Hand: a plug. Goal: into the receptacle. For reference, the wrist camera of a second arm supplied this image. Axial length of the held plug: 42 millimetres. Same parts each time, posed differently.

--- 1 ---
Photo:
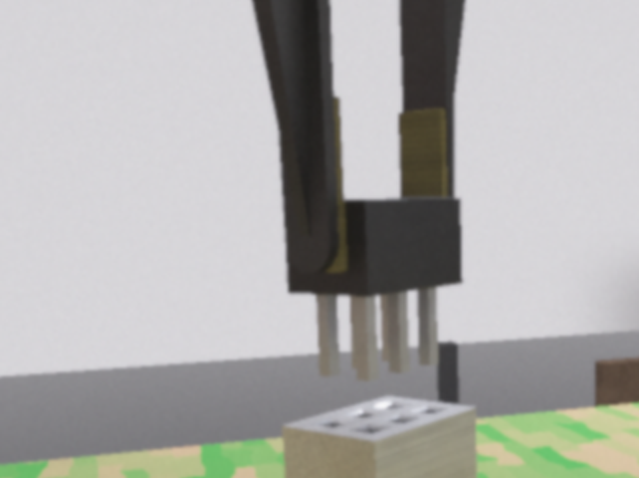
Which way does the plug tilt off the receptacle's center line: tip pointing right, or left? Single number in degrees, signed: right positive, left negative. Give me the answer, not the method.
0
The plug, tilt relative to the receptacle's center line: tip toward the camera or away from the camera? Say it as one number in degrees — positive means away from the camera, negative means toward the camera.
0
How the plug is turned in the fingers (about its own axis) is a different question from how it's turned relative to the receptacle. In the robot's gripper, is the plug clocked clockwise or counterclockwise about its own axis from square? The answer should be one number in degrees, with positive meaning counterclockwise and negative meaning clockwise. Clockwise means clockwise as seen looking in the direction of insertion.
0
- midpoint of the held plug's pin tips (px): [380, 369]
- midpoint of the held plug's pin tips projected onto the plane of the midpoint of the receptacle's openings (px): [382, 416]

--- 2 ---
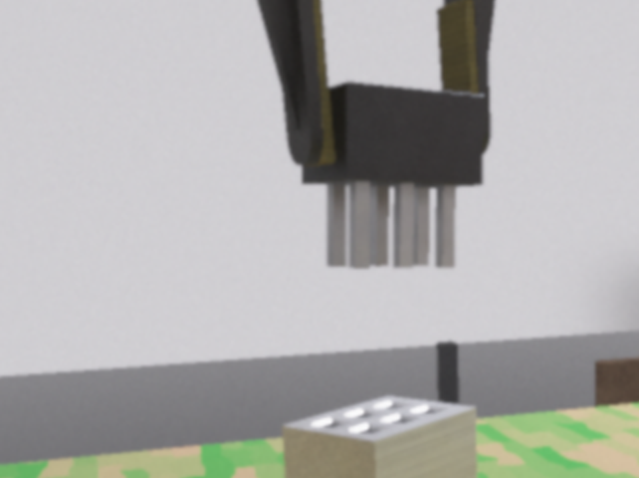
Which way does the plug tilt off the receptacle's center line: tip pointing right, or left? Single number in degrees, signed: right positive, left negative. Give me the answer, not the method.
-2
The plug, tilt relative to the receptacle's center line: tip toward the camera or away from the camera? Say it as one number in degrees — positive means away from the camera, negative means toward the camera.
-1
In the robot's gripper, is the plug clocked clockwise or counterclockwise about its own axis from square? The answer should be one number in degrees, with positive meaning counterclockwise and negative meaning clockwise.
0
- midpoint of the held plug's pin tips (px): [390, 267]
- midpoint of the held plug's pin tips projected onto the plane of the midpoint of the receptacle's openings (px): [395, 411]

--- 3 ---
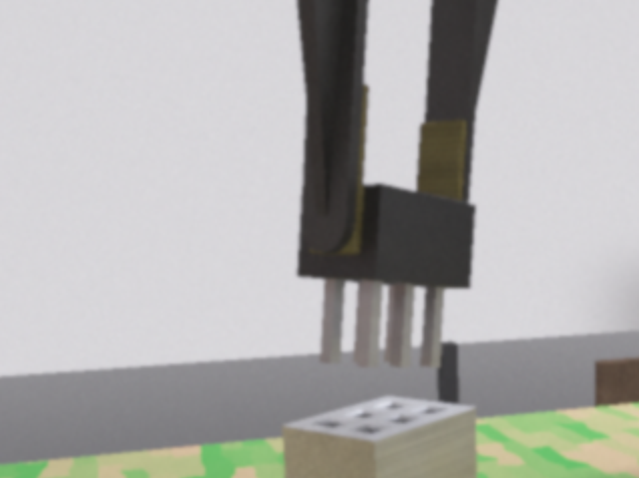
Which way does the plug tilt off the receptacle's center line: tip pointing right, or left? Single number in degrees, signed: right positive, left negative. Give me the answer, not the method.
-5
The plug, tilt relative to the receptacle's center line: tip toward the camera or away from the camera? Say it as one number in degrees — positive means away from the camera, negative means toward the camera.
-6
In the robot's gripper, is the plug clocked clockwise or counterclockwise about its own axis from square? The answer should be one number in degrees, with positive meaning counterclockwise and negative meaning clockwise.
-2
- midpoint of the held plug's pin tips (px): [381, 364]
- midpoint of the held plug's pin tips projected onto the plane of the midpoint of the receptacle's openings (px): [382, 416]

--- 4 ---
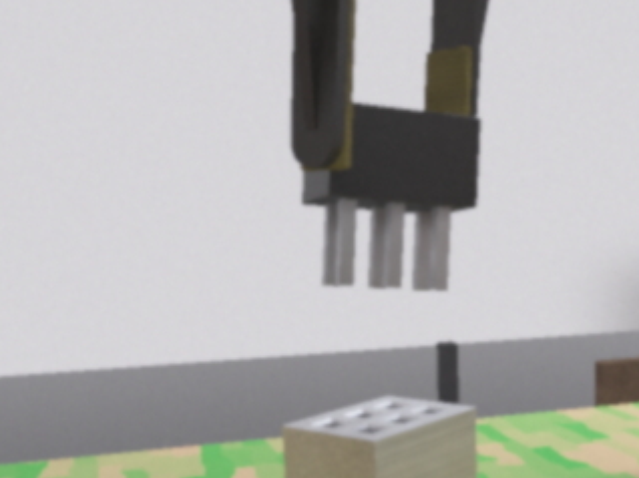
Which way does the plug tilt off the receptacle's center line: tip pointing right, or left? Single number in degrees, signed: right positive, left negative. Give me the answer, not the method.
-4
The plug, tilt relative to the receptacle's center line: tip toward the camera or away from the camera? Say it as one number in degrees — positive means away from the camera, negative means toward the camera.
-6
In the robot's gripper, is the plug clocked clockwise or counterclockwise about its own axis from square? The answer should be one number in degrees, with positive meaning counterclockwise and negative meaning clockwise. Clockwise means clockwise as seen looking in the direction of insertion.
-32
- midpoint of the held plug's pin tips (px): [384, 288]
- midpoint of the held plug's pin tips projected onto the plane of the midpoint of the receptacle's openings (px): [388, 413]

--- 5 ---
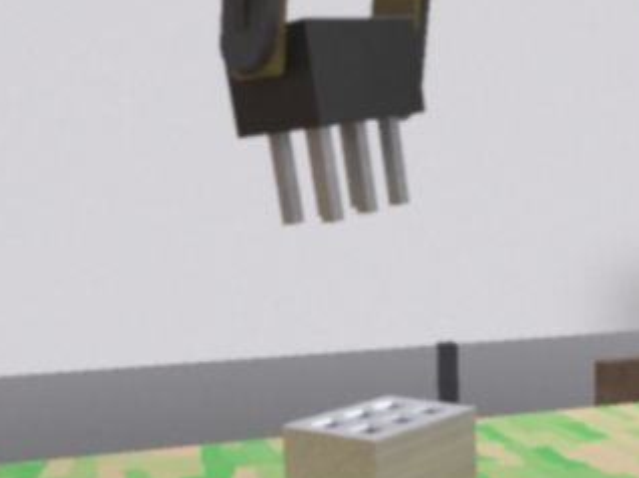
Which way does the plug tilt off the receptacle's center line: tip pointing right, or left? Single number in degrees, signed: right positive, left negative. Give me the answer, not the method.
6
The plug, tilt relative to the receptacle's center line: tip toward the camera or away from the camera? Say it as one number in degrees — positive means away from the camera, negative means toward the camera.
5
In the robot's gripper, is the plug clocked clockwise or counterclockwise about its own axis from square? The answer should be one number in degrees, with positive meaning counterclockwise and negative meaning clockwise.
0
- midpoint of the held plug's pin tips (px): [347, 213]
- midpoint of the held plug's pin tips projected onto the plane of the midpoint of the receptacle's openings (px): [356, 424]

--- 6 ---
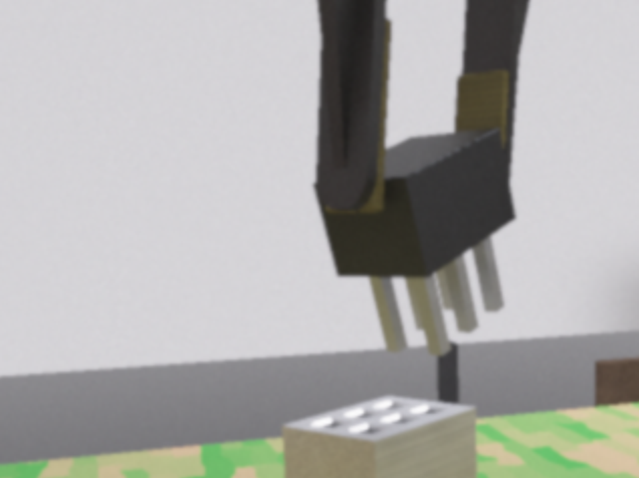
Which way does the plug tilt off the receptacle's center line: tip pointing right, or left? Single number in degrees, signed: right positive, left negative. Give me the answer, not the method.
11
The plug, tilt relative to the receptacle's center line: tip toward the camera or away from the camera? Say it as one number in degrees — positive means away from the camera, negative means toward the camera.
14
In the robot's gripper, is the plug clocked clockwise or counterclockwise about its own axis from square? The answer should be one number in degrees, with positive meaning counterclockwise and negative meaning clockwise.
0
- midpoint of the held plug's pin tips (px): [447, 328]
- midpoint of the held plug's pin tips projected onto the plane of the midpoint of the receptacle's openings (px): [449, 423]
